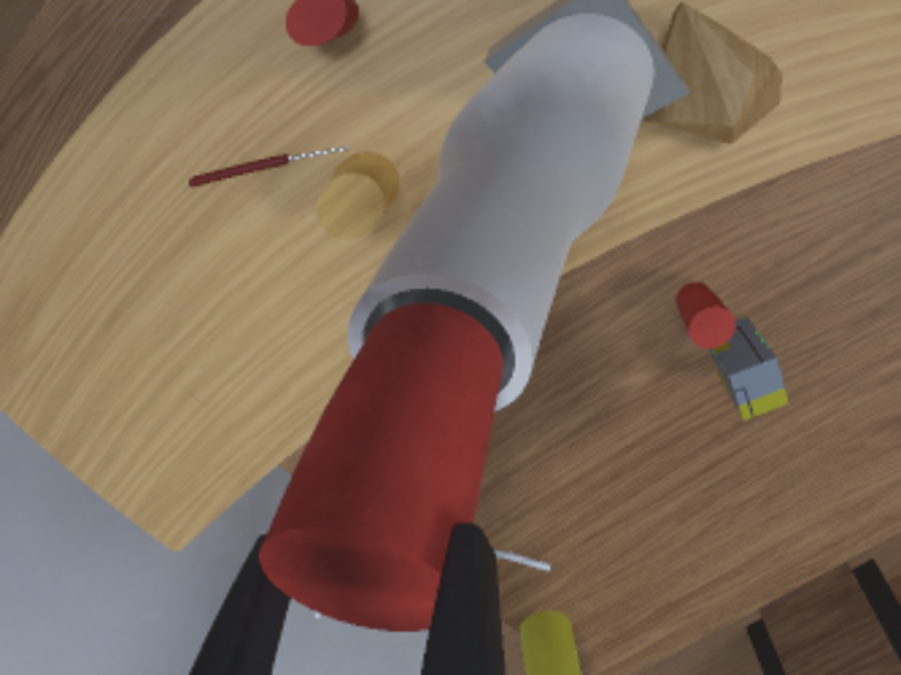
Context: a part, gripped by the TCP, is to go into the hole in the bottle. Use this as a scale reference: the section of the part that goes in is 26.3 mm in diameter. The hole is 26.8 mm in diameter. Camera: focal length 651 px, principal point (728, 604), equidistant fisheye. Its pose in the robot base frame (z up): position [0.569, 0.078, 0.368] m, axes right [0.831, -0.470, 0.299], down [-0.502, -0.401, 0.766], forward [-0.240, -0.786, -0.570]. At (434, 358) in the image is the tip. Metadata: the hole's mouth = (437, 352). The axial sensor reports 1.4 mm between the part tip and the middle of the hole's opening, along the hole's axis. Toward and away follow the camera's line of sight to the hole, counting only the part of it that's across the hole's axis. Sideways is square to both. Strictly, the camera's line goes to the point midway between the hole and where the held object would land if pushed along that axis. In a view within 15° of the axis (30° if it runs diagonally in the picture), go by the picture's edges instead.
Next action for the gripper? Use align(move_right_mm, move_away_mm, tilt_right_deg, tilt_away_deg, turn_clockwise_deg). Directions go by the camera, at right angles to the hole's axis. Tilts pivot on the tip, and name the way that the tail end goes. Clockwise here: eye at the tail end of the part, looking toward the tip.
align(0.0, -0.1, 0, 0, 0)
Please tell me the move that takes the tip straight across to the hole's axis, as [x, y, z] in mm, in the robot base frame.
[0.1, 0.0, 0.0]
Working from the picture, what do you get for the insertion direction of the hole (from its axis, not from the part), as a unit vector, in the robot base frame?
[0.34, 0.00, -0.94]
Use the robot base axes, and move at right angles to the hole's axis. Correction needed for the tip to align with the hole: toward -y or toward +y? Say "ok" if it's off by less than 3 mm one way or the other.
ok
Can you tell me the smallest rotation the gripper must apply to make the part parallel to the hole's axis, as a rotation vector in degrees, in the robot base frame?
[0, 0, 0]
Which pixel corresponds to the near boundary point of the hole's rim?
(462, 295)
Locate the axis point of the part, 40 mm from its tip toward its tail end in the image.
(361, 574)
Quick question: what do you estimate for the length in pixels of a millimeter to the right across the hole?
5.8
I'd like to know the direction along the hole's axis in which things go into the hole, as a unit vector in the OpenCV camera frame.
[0.00, -0.89, 0.45]
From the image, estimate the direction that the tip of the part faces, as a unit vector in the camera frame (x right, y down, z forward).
[0.00, -0.89, 0.45]
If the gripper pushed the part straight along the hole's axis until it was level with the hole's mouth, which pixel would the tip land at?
(437, 353)
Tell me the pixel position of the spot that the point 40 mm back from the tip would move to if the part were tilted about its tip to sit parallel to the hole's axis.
(359, 573)
